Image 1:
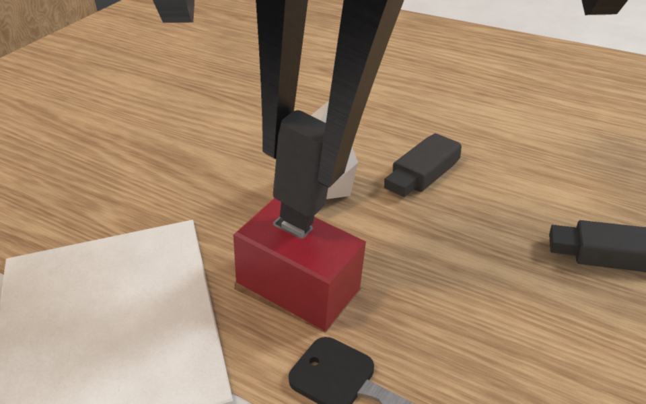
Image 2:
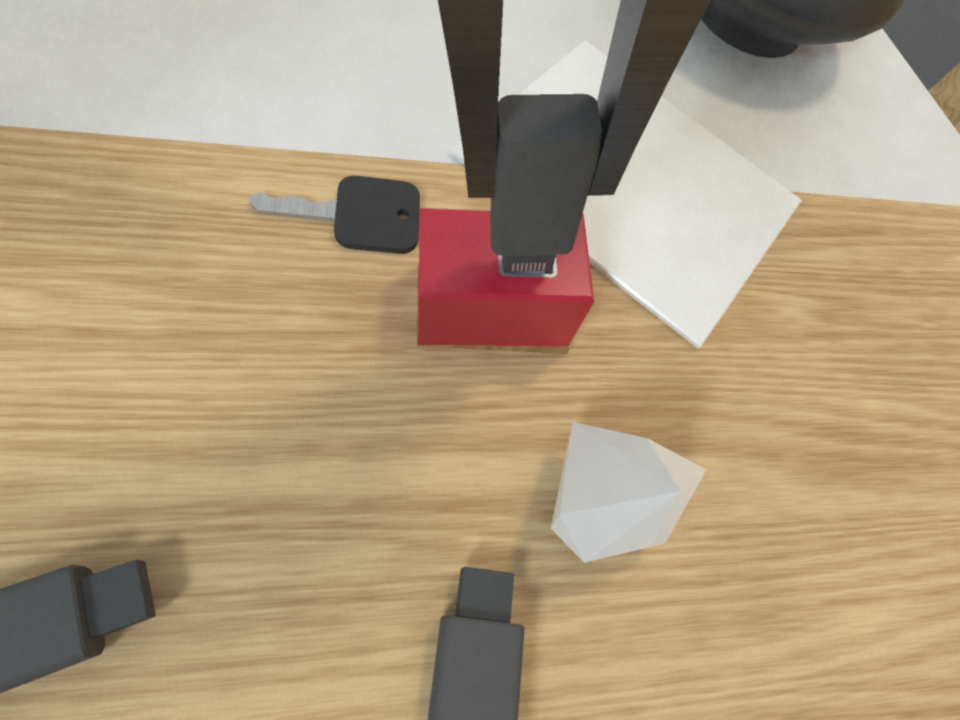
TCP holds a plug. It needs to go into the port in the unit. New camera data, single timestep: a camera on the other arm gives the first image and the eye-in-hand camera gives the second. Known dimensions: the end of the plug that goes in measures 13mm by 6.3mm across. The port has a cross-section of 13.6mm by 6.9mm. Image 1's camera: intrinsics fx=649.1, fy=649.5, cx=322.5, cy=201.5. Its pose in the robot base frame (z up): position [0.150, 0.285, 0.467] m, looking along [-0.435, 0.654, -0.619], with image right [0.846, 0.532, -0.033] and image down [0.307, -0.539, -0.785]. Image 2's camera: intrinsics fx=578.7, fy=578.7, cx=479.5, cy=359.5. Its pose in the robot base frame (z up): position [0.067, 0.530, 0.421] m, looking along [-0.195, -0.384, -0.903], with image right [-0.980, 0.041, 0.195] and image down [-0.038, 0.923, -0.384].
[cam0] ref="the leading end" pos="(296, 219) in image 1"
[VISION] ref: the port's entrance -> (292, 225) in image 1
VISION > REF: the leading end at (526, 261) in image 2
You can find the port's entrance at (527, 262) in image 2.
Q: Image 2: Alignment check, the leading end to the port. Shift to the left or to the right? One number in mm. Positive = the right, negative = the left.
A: 0.3
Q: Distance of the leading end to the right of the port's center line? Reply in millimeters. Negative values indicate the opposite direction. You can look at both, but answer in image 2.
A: -0.3
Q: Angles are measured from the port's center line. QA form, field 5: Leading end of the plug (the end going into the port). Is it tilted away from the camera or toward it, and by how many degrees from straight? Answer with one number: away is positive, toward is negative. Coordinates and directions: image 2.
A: 2°
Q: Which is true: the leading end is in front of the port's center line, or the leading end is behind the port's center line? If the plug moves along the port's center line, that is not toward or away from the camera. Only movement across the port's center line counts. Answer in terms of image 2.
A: in front
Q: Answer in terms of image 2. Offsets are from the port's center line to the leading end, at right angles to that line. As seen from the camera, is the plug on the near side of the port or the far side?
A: near
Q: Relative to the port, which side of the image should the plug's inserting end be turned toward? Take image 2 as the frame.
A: Left
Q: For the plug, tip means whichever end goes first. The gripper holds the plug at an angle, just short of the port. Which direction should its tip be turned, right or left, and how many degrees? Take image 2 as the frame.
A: Left, 5 degrees
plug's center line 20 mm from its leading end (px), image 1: (301, 184)
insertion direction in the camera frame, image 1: [-0.05, 0.75, 0.66]
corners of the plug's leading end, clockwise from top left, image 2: (501, 251), (550, 250), (552, 271), (502, 272)
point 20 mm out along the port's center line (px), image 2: (542, 216)
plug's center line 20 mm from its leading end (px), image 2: (534, 213)
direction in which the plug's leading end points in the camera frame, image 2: [-0.01, 0.39, 0.92]
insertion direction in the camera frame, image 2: [-0.10, 0.39, 0.92]
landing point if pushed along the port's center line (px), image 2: (525, 266)
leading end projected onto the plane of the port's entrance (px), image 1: (296, 224)
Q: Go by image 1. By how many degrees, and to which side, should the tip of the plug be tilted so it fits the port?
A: 4° to the right
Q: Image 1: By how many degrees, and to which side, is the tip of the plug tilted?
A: 4° to the left
